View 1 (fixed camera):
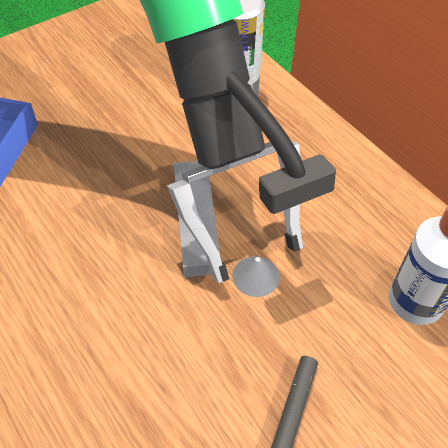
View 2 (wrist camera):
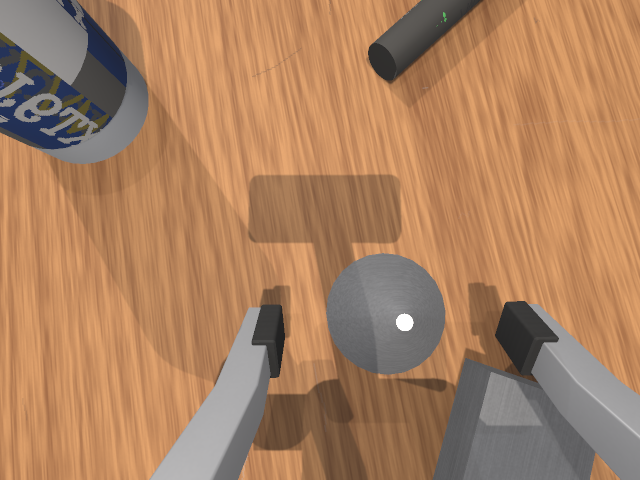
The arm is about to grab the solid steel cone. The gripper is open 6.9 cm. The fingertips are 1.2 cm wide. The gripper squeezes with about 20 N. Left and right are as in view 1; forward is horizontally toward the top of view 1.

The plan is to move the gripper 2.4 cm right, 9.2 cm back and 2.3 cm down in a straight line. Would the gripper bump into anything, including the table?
Yes.
